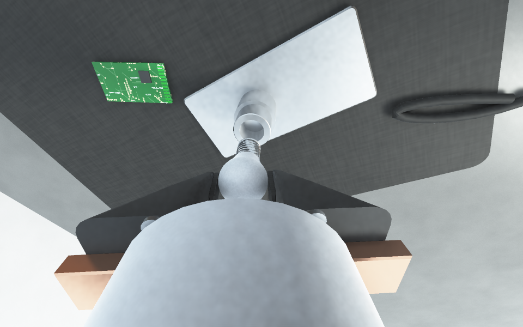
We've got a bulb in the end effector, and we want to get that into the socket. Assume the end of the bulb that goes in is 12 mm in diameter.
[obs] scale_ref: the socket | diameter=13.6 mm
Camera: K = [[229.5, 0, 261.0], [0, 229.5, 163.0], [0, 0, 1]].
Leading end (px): [249, 146]
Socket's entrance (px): [251, 131]
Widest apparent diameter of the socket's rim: 25 px
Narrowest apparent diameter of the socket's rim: 22 px
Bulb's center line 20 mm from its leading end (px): [244, 172]
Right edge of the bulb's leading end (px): [260, 149]
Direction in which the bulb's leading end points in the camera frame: [0.06, -0.63, 0.77]
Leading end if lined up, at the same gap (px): [249, 141]
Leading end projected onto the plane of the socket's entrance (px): [251, 136]

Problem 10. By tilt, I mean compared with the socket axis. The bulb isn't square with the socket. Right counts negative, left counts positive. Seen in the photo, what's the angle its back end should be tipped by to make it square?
2°

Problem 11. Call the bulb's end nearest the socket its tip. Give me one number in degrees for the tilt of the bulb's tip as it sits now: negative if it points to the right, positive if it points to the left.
+2°

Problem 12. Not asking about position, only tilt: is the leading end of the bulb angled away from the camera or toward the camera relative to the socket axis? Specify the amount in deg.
Toward, 2°

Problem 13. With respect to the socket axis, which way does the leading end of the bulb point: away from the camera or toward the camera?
Toward
